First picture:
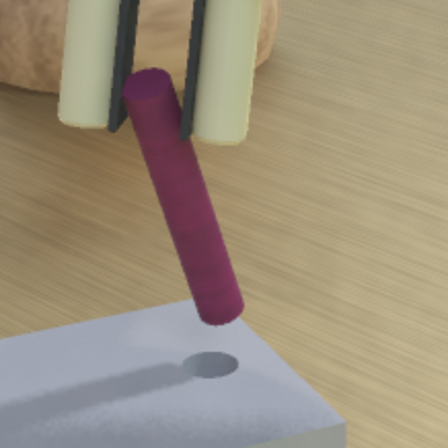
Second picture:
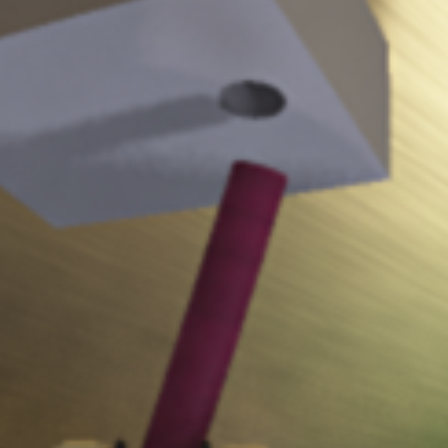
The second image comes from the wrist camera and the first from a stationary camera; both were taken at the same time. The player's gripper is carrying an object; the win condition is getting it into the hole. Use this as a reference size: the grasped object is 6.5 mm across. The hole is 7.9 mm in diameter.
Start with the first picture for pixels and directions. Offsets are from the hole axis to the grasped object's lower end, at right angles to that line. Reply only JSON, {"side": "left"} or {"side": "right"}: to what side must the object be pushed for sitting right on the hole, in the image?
{"side": "left"}
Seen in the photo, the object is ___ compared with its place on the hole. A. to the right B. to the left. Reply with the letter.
A
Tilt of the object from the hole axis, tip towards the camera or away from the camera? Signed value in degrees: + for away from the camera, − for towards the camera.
17
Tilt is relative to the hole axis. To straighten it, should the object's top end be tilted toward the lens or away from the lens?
Away from the lens, 17 degrees.
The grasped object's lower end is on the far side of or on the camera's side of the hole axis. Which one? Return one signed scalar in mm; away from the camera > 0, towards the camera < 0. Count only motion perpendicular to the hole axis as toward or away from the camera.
-0.5
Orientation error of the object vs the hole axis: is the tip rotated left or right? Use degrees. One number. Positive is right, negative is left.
13
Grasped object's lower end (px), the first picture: (221, 309)
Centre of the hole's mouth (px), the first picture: (210, 364)
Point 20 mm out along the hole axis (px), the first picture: (208, 234)
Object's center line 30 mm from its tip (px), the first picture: (166, 144)
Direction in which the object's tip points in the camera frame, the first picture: [0.17, 0.75, 0.64]
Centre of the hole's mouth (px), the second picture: (251, 100)
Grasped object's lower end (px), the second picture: (260, 170)
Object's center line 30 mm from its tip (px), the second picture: (178, 429)
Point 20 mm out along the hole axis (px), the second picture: (236, 257)
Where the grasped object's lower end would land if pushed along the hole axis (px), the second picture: (266, 103)
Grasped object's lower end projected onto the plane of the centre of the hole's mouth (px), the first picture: (222, 366)
